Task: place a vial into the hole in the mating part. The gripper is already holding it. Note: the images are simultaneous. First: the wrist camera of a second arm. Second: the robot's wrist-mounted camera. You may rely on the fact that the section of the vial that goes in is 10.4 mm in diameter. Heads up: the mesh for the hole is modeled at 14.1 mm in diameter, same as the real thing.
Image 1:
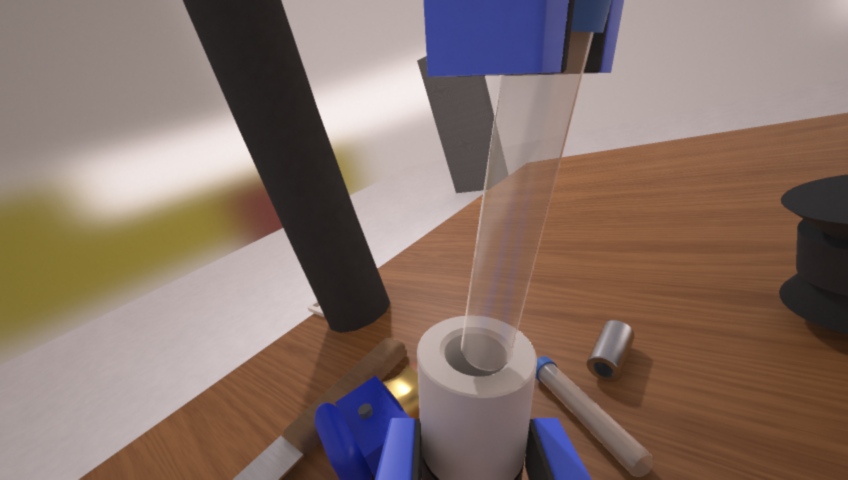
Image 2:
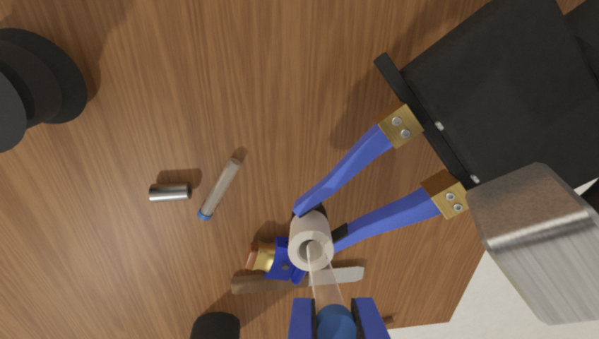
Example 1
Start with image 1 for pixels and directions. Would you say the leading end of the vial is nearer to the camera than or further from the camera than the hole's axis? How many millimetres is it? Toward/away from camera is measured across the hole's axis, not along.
Nearer, 4.0 mm

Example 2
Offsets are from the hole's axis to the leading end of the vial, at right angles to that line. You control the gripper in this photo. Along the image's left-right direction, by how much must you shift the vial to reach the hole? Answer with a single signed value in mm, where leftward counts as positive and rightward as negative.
+2.1 mm

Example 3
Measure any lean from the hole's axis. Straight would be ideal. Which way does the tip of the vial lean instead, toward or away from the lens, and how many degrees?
Away from the lens, 6.8°

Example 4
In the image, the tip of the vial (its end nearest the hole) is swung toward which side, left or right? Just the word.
left
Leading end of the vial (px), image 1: (485, 352)
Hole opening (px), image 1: (475, 349)
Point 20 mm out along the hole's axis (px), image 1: (479, 270)
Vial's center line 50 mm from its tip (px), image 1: (535, 100)
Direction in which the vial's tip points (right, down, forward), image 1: [-0.05, 0.85, 0.52]
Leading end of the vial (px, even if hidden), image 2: (315, 248)
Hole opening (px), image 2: (310, 251)
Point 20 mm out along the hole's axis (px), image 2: (312, 274)
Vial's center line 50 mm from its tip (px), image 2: (329, 305)
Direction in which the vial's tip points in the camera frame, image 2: [-0.04, -0.10, 0.99]
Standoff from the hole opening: 2.9 mm
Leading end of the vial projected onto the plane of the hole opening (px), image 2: (315, 245)
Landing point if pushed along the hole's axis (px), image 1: (484, 363)

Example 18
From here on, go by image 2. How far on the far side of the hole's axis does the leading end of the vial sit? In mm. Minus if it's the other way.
-3.6
